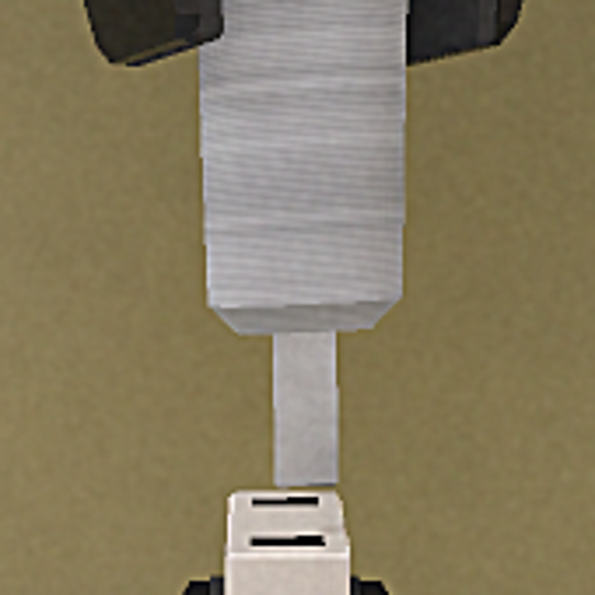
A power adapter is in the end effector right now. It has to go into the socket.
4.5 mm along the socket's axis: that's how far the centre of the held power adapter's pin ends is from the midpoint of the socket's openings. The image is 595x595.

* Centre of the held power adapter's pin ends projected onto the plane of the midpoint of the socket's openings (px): (304, 514)

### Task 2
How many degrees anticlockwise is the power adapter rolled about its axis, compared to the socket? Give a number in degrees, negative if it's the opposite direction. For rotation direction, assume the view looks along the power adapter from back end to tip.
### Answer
-1

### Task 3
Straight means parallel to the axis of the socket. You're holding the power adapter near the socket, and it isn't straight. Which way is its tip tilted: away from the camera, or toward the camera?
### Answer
toward
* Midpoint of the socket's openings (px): (286, 520)
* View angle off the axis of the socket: 71 deg
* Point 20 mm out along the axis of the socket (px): (288, 330)
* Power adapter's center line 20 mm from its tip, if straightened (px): (308, 280)

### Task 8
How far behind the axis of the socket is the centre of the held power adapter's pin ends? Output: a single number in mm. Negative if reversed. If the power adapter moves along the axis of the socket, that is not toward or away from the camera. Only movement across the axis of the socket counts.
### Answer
+2.2
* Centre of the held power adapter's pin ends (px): (304, 474)

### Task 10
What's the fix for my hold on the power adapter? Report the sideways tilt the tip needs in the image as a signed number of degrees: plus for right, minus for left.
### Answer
-2°

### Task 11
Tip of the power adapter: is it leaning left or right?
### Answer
Right.
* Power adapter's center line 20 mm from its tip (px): (302, 278)
